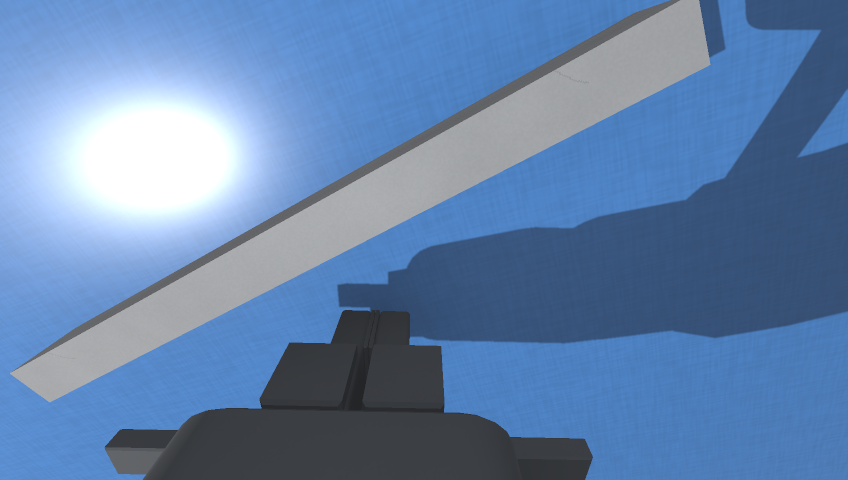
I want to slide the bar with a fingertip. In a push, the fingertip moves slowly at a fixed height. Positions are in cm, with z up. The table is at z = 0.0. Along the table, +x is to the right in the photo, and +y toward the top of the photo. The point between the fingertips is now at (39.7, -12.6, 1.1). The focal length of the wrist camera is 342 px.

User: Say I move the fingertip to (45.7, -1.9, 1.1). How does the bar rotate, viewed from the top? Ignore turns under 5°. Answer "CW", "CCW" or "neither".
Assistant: CCW

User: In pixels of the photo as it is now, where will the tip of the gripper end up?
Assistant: (570, 28)

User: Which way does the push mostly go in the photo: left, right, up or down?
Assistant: up

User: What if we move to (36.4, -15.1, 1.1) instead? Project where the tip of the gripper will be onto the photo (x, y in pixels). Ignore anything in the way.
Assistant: (303, 379)
